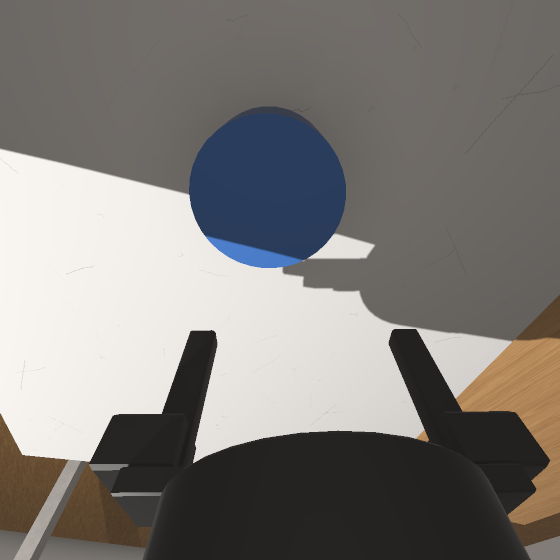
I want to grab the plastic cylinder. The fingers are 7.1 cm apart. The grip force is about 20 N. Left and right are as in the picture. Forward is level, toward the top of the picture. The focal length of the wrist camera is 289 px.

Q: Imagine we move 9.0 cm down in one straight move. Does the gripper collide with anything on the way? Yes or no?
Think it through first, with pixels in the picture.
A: Path of the gripper's tip: (303, 335) to (293, 237)
Height above the table: 6.3 cm to -2.7 cm
After 6.4 cm, a finger hits the table at (368, 262).
Answer: Yes

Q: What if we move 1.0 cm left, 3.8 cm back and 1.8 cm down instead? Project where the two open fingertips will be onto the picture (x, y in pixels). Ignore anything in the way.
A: (212, 362) and (344, 361)

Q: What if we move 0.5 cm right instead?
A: (228, 336) and (400, 335)
